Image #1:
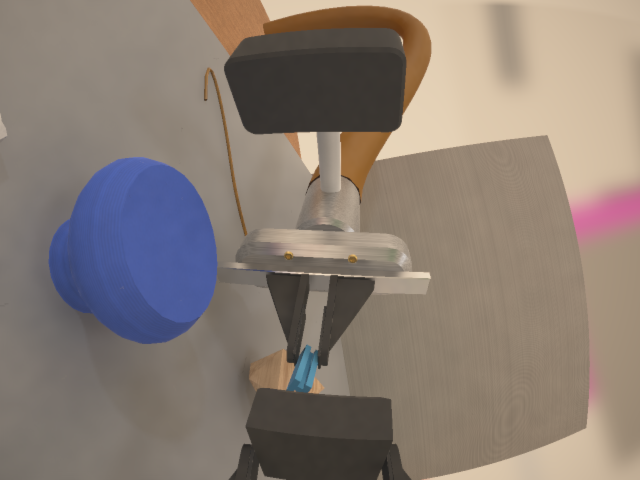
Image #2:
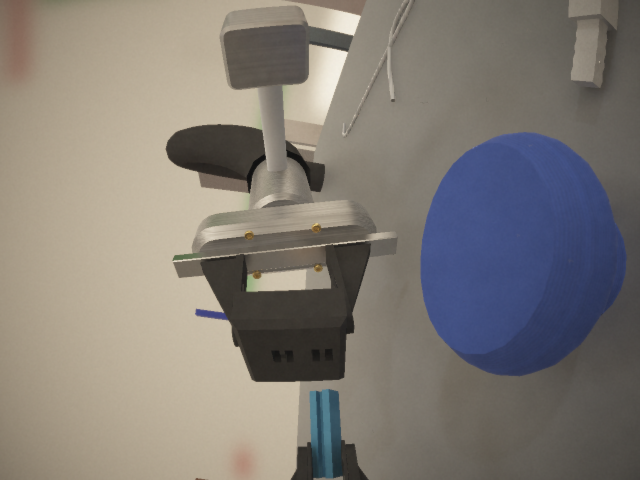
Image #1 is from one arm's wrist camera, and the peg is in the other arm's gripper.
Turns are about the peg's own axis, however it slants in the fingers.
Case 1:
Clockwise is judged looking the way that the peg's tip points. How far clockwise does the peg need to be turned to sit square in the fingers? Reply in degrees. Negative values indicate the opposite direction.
+29
